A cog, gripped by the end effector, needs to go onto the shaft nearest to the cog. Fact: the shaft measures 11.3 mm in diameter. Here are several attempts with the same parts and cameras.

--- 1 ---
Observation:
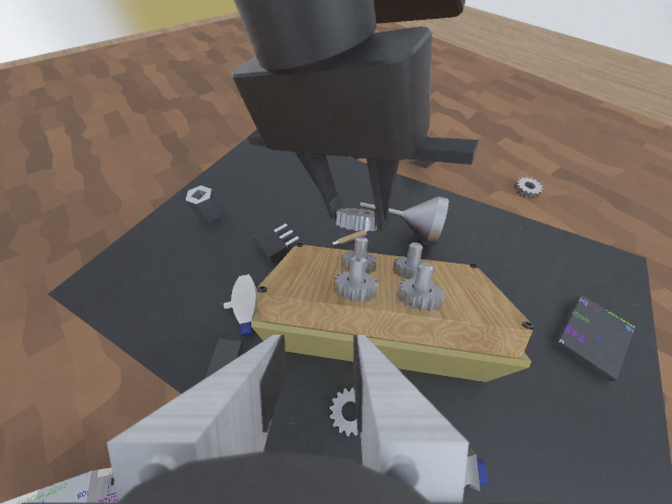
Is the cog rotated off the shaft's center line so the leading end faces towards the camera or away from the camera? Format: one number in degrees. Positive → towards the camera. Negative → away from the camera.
1
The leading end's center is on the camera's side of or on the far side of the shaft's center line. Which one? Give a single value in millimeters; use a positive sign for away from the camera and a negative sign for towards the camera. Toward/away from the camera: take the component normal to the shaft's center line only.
5.9
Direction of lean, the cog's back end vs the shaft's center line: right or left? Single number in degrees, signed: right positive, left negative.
0
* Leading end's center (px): (358, 225)
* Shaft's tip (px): (359, 256)
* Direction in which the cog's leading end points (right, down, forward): [-0.08, 0.94, 0.33]
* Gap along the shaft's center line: 20.4 mm

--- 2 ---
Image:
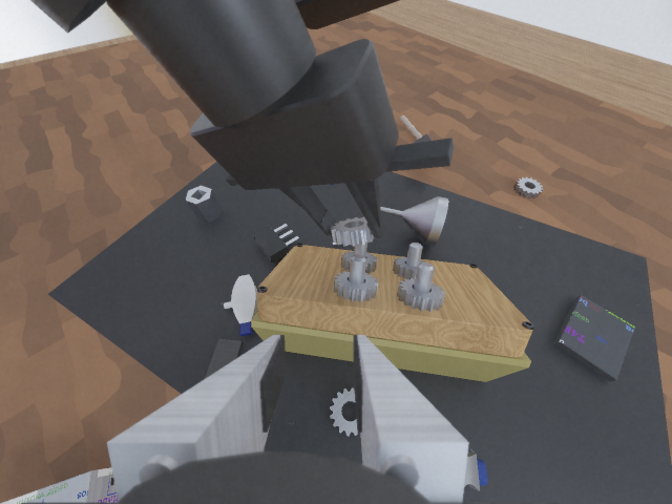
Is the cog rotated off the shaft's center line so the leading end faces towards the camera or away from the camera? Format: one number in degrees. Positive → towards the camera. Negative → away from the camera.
-4
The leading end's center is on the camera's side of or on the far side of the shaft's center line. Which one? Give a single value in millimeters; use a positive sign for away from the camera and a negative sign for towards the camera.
-0.5
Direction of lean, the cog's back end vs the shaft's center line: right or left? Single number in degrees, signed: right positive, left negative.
-13
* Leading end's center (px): (355, 237)
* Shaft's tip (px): (359, 256)
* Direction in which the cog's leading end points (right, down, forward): [0.15, 0.91, 0.39]
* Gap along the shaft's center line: 13.7 mm

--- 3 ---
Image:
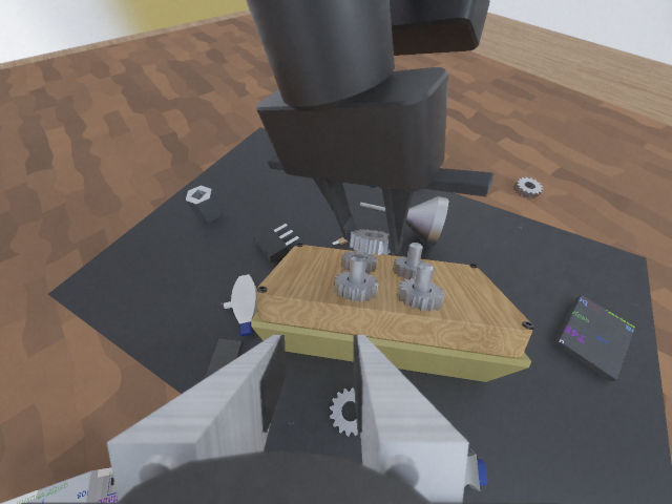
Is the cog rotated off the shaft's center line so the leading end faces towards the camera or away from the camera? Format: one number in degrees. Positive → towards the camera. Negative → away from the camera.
3
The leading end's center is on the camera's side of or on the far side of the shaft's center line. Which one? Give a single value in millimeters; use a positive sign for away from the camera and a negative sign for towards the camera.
3.8
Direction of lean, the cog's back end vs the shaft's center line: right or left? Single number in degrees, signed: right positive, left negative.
0
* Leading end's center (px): (371, 247)
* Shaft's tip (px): (359, 256)
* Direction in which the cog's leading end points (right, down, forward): [-0.10, 0.95, 0.31]
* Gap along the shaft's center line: 6.2 mm

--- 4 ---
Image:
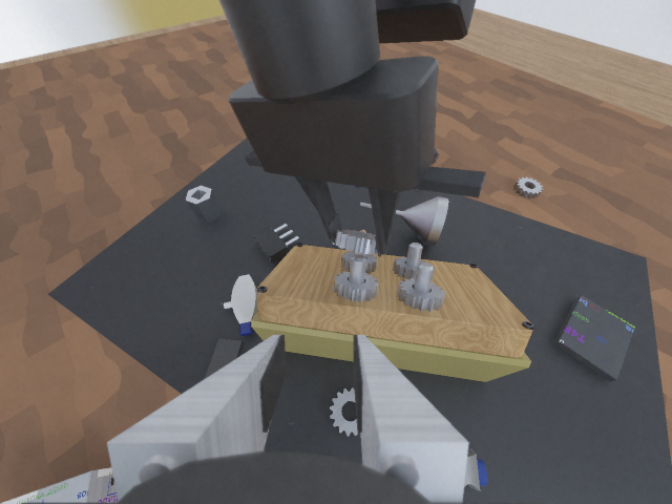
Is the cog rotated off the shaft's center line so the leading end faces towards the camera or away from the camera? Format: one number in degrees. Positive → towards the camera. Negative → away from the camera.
7
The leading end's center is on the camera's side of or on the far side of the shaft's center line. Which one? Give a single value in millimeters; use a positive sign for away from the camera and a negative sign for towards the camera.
-5.2
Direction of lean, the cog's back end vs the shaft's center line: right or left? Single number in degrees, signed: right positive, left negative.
4
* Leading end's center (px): (358, 247)
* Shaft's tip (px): (359, 256)
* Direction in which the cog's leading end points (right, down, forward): [-0.17, 0.96, 0.23]
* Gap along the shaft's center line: 7.9 mm

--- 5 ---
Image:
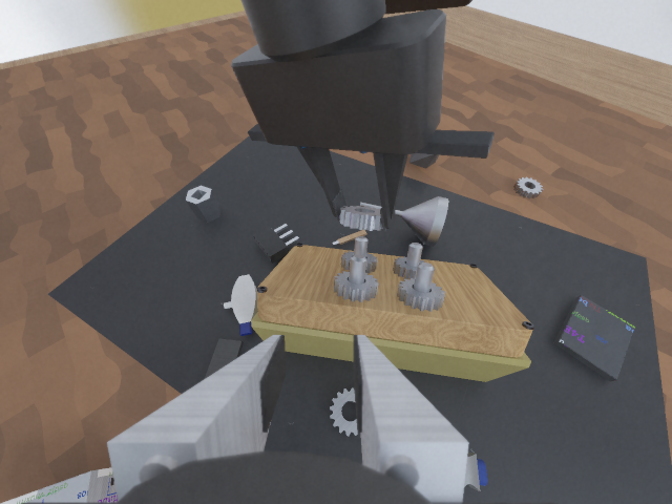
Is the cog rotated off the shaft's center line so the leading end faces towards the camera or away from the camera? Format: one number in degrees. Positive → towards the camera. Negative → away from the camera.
0
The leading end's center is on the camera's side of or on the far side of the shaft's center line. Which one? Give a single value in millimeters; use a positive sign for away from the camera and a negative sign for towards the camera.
0.0
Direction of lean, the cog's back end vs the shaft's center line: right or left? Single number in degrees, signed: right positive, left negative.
0
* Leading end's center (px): (363, 224)
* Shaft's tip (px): (359, 256)
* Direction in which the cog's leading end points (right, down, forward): [-0.09, 0.93, 0.35]
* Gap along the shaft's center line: 23.1 mm

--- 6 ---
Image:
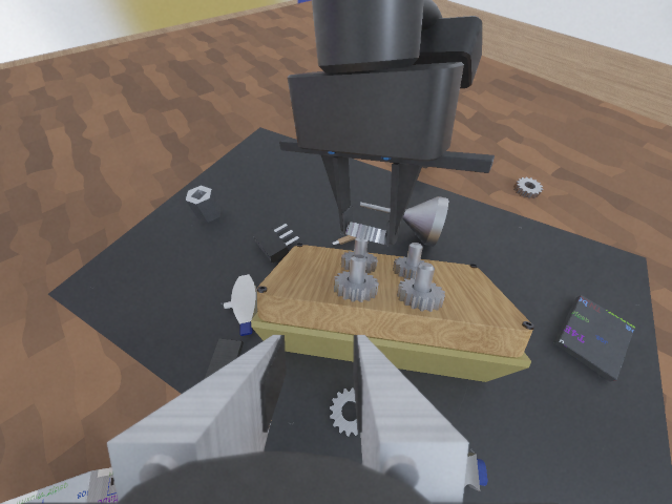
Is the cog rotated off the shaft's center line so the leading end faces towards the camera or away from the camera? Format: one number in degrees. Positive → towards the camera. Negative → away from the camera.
16
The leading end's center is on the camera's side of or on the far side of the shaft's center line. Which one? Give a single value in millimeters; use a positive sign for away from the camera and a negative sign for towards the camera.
8.4
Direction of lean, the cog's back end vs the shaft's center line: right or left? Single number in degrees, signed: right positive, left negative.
8
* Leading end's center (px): (367, 239)
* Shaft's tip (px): (359, 256)
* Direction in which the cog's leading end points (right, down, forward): [-0.25, 0.96, 0.10]
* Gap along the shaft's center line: 10.1 mm

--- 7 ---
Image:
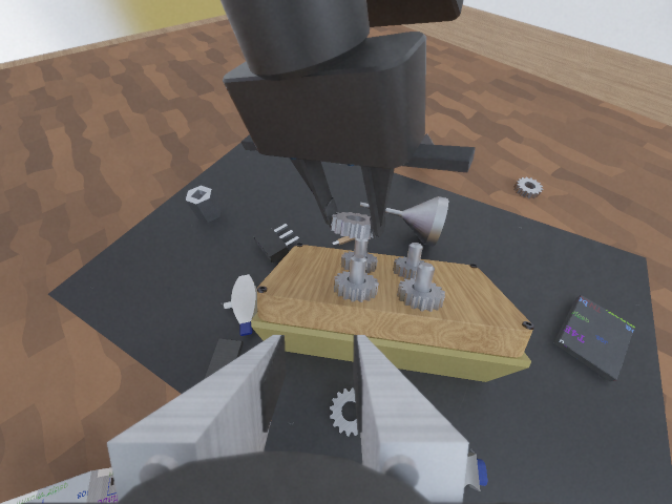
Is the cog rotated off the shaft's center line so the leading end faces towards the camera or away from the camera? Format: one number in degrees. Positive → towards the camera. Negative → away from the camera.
-2
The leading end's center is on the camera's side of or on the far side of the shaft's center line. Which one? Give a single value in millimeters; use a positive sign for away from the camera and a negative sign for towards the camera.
1.6
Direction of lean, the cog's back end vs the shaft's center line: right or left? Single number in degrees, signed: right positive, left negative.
3
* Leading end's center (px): (354, 231)
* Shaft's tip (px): (359, 256)
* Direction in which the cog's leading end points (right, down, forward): [-0.13, 0.92, 0.38]
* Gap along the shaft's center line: 17.1 mm

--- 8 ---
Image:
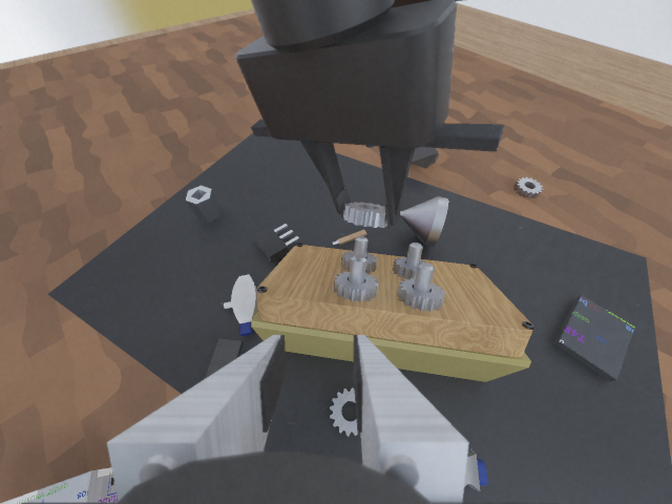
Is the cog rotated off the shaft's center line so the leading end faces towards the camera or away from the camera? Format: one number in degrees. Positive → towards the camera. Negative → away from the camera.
-1
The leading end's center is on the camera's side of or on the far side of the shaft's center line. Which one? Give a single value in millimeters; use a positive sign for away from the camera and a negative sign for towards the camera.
-0.9
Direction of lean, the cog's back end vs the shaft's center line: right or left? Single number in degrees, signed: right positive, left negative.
2
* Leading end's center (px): (367, 220)
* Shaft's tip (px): (359, 256)
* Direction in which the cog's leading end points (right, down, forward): [-0.11, 0.92, 0.36]
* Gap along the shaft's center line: 25.8 mm
